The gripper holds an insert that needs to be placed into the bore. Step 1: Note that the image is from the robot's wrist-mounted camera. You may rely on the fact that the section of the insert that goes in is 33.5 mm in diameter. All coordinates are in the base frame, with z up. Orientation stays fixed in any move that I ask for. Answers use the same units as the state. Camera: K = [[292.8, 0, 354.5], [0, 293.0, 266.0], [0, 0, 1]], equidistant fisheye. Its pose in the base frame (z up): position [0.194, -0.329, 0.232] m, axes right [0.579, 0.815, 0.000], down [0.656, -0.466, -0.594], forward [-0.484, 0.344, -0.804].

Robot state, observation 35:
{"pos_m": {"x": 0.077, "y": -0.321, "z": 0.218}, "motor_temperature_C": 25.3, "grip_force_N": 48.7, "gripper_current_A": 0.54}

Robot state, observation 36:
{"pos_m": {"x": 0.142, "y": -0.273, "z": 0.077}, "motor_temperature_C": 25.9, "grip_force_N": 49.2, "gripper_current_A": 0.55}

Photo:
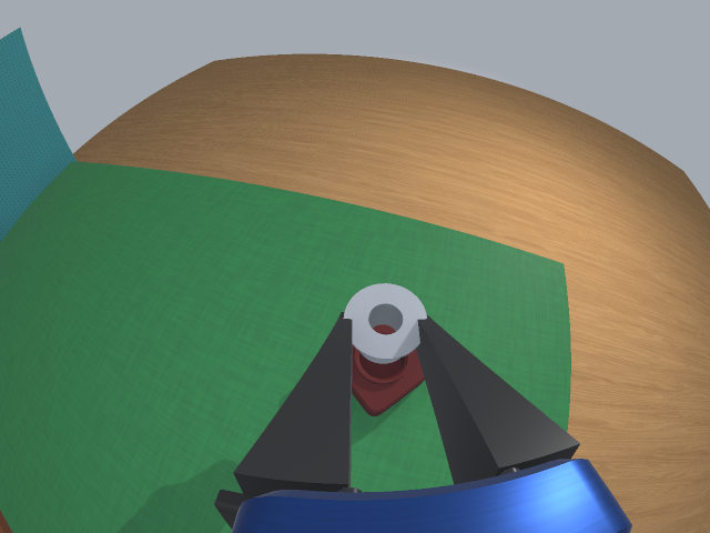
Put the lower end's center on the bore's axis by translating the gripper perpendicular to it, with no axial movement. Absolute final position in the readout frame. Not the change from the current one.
{"x": 0.143, "y": -0.270, "z": 0.077}
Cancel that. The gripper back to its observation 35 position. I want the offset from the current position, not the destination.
{"x": -0.065, "y": -0.048, "z": 0.141}
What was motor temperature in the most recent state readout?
25.9 C
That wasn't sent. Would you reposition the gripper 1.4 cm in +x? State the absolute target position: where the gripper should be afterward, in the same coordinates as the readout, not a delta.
{"x": 0.156, "y": -0.273, "z": 0.077}
